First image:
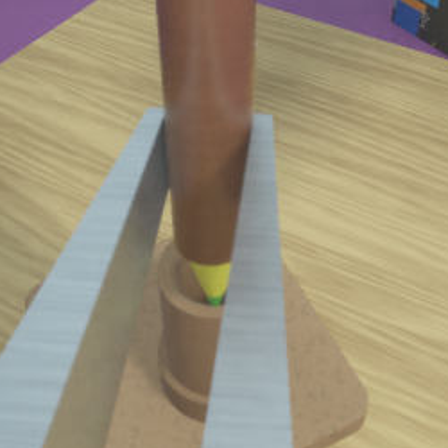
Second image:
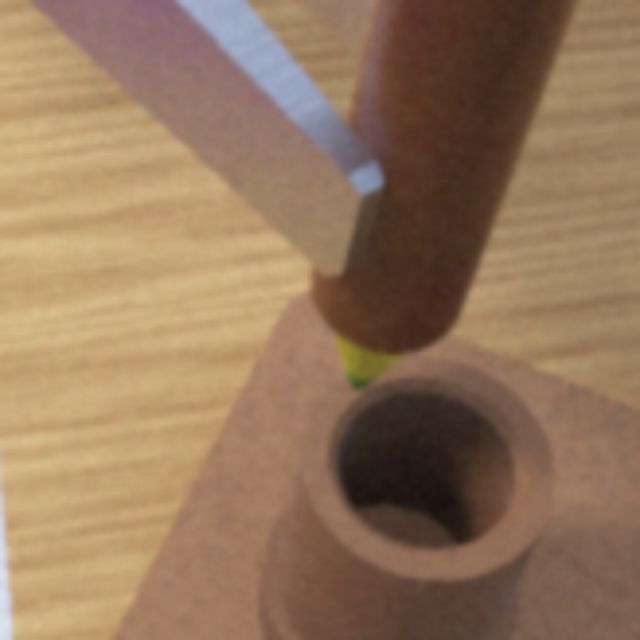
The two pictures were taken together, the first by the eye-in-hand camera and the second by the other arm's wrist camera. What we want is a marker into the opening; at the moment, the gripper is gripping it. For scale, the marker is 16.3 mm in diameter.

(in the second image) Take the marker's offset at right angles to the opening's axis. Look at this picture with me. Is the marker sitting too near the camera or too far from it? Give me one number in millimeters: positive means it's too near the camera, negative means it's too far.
-6.5 mm
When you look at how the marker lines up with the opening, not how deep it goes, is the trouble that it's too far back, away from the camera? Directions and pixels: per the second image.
Yes
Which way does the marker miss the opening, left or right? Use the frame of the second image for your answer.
left
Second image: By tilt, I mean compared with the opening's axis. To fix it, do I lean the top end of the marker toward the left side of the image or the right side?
Left side
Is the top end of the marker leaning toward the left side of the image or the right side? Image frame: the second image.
Right side
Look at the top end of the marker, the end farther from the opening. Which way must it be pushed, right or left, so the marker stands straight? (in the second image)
Left
